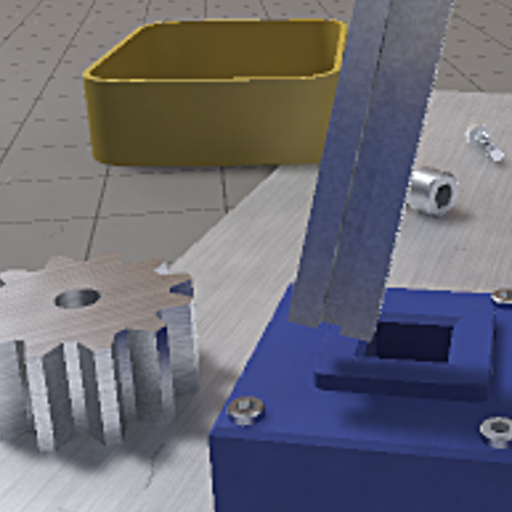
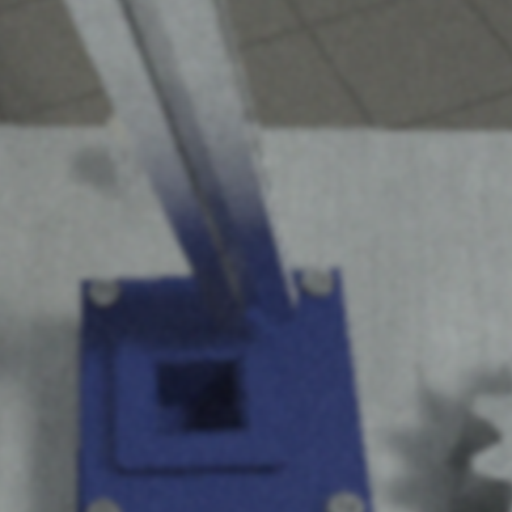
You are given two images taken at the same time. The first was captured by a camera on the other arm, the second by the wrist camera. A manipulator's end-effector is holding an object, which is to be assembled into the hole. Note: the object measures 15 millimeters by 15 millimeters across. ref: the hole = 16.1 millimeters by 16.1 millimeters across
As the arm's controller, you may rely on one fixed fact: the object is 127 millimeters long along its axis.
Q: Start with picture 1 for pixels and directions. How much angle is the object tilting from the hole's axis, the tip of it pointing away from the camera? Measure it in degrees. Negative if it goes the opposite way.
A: -9

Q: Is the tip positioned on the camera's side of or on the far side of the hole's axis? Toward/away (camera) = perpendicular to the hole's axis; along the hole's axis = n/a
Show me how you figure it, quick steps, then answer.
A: Picture 1: tip at [335, 318], hole at [409, 335]
Picture 2: tip at [254, 291], hole at [197, 391]
Let g be the gap along the axis, d the offset away from picture 1's camera, and s the offset to the right in picture 1
s ≈ -13.9 mm
In picture 1 it looks 2.9 mm out along the axis: 0.88 g + 0.48 d + 0.02 s = 2.9
In picture 2 it looks 19.3 mm out along the axis: 0.51 g - 0.85 d - 0.16 s = 19.3
Solving: g = 11.0 mm, d = -13.5 mm
=> Camera's side

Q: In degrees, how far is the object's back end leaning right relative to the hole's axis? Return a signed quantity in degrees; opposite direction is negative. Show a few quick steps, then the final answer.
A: Tip at [335, 318]
50 mm back along its center line: [396, 43]
If it were straight, that would be at [328, 42]
The difference has a component of 68.3 px right
At about 6.09 px/mm, that's 68.3 / 6.09 = 11.2 mm
Its back end leans asin(11.2 / 50) = 13° that way, so its tip points left
=> +13
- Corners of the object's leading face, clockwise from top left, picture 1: [302, 297], [379, 316], [371, 342], [286, 321]
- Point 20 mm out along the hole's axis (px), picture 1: [410, 242]
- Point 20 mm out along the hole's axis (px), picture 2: [196, 334]
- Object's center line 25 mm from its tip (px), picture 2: [233, 230]
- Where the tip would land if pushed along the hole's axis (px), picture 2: [252, 323]
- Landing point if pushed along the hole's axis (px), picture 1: [336, 371]

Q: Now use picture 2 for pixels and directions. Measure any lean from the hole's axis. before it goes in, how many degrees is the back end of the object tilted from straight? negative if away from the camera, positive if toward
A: +11°
